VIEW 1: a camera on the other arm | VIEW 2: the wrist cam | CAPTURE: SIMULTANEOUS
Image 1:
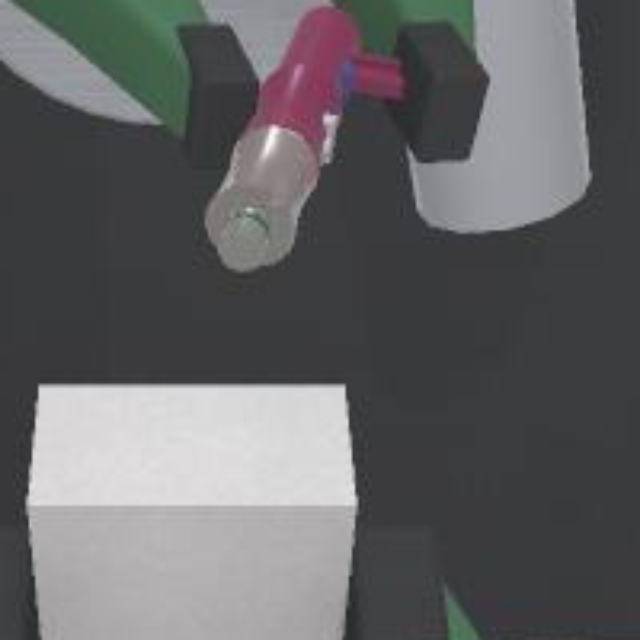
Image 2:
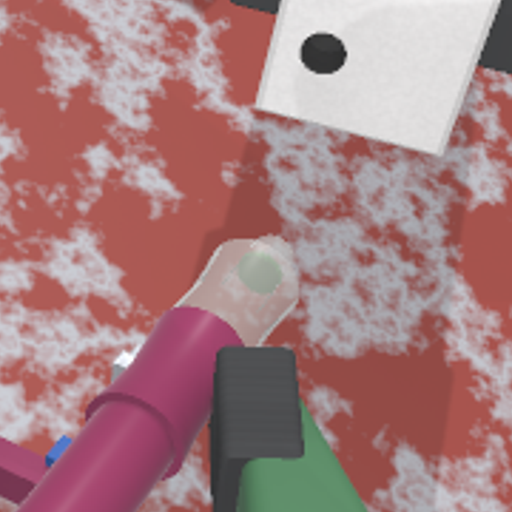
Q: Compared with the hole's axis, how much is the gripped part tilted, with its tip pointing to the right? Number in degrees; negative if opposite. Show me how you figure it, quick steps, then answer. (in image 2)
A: Tip at x=274, y=253
30 mm back along its center line: x=148, y=418
If it were straight, that would be at x=221, y=445
The difference has a component of 77.6 px to the left
At about 10.38 px/mm, that's 77.6 / 10.38 = 7.5 mm
Its tail end leans asin(7.5 / 30) = 14° that way, so its tip points to the right
So: 14
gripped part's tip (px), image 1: x=239, y=253
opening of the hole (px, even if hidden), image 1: x=256, y=510
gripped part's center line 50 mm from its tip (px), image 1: x=326, y=42
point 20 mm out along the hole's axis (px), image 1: x=251, y=375
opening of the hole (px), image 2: x=323, y=53
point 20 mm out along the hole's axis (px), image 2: x=298, y=139
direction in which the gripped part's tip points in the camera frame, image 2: [0.49, -0.61, 0.62]
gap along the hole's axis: 41.9 mm
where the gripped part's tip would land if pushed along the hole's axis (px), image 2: x=328, y=56
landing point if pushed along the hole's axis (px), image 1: x=248, y=512

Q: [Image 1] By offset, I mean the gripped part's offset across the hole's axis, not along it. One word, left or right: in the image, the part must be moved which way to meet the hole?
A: right

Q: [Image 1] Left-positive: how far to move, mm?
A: -0.8 mm
